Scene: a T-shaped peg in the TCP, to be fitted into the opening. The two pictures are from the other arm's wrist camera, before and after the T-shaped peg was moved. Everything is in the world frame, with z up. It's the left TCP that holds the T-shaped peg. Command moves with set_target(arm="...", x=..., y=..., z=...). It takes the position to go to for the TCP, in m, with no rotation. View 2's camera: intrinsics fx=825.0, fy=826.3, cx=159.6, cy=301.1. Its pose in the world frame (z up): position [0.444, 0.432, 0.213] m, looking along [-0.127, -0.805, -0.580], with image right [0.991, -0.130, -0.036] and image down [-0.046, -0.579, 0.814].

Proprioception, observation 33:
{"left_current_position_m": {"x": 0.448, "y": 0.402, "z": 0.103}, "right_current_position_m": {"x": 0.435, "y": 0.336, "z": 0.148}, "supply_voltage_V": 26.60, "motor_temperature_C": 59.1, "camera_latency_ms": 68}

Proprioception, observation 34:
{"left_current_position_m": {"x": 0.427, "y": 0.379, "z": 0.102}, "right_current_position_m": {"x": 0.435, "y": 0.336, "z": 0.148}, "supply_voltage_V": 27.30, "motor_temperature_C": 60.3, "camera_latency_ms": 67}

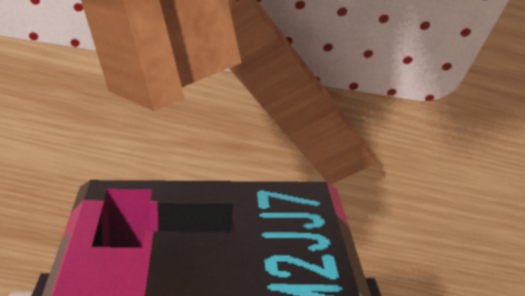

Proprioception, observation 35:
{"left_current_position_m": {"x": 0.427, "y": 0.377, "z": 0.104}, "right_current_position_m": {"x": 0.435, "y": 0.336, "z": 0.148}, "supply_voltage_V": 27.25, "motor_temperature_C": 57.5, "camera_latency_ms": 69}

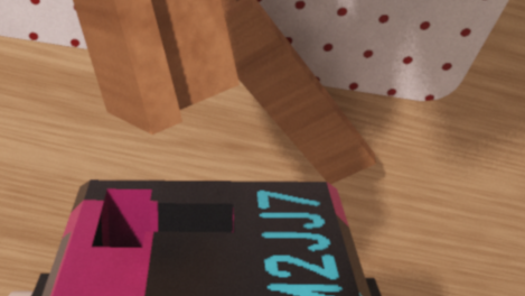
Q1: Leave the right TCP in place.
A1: set_target(arm="right", x=0.435, y=0.336, z=0.148)

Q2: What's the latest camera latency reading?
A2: 69 ms
